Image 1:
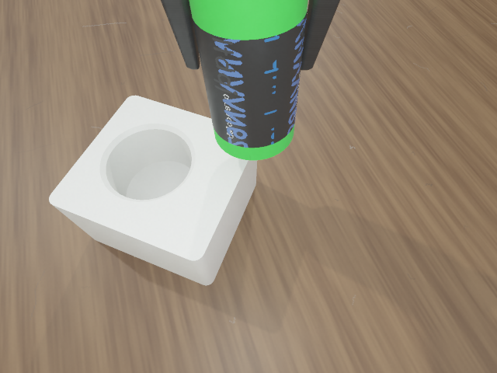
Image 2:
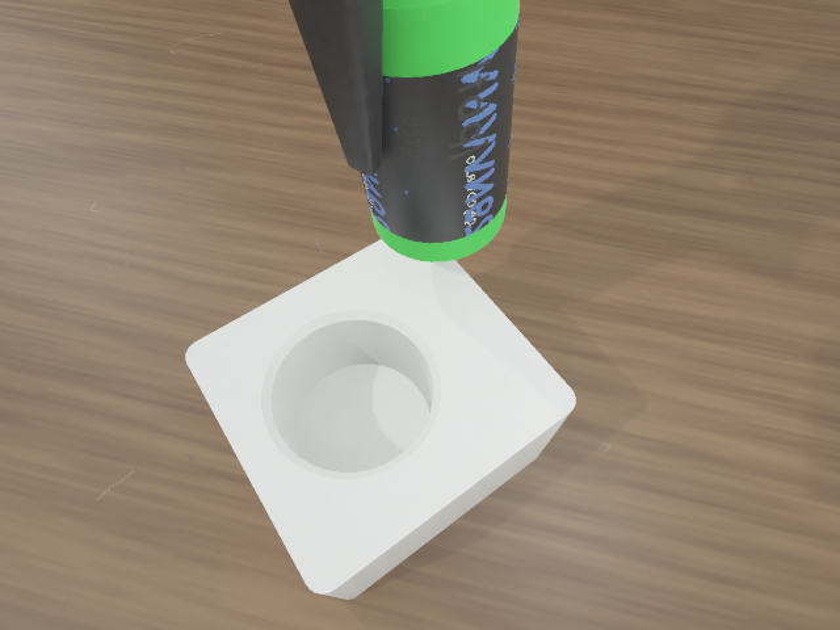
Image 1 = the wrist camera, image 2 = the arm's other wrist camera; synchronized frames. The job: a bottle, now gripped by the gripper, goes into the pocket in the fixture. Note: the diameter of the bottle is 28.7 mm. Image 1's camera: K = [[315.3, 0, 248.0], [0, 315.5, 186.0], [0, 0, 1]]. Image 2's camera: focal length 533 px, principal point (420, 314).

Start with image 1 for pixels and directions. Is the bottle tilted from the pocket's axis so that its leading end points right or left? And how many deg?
1° right

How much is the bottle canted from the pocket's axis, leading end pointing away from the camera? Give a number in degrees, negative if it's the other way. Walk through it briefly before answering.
If it were straight, the bottle would be seen about 39° from end-on
It's seen about 44° from end-on
Its back end leans 44 - 39 = 5° away from the camera, so its leading end points towards the camera
Answer: -5
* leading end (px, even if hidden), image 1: (254, 133)
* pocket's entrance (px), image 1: (148, 159)
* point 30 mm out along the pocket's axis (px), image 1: (120, 103)
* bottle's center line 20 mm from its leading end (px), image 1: (252, 88)
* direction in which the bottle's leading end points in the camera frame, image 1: [0.04, 0.56, 0.83]
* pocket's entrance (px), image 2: (351, 387)
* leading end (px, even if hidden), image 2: (438, 213)
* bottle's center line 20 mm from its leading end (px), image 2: (432, 143)
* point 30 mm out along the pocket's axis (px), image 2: (330, 314)
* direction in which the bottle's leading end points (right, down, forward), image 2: [0.09, 0.49, 0.86]
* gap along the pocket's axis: 9.6 mm
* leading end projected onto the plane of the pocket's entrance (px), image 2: (437, 240)
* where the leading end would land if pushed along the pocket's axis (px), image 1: (253, 148)

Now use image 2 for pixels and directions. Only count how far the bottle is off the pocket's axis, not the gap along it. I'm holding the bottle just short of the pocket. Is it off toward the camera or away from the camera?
It's off away from the camera.
